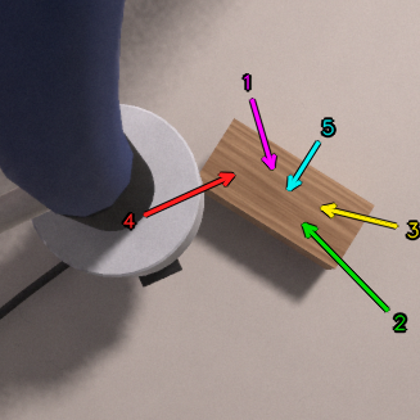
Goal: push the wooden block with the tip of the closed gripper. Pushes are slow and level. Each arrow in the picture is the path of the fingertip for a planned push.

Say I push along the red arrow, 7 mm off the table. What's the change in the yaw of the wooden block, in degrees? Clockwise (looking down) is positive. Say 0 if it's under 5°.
22
